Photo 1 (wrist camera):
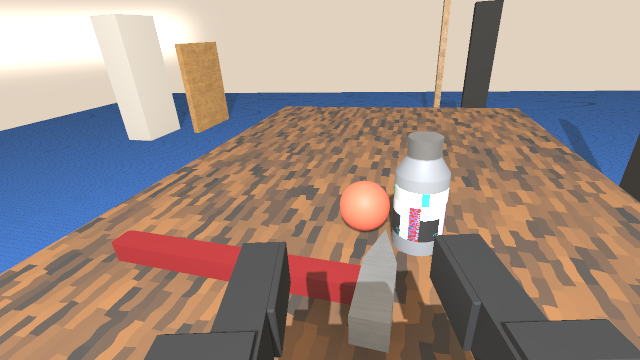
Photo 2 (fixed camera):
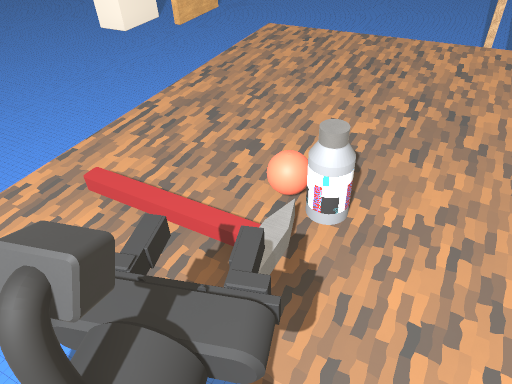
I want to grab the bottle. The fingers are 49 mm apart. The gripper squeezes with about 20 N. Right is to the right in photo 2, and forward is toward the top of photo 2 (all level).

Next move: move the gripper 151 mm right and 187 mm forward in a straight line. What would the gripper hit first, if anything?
The bottle
